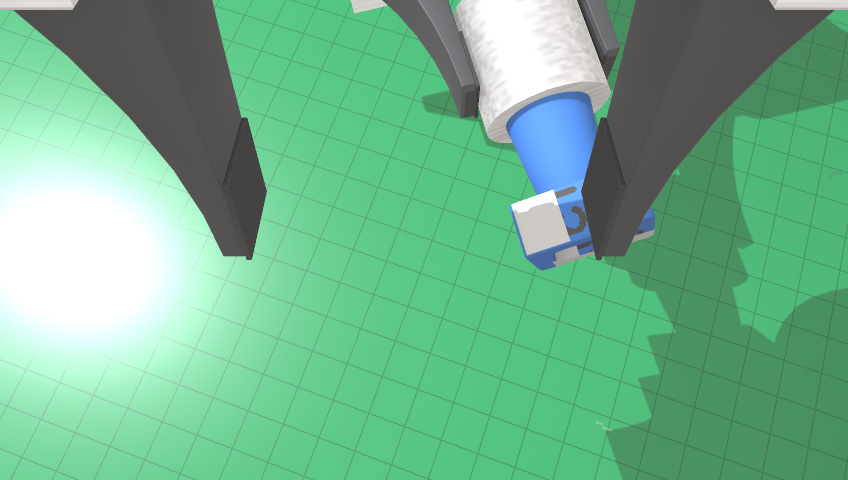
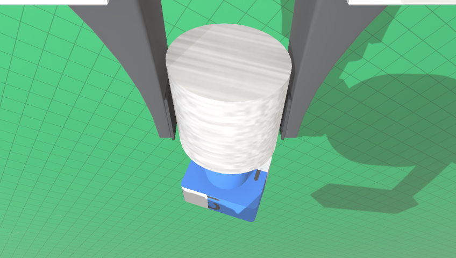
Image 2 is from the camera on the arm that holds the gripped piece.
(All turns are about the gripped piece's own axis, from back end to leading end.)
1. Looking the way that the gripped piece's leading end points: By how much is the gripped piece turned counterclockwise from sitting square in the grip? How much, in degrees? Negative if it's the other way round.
-18
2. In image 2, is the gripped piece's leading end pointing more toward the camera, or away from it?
Away
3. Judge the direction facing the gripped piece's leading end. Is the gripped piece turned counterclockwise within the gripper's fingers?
Yes
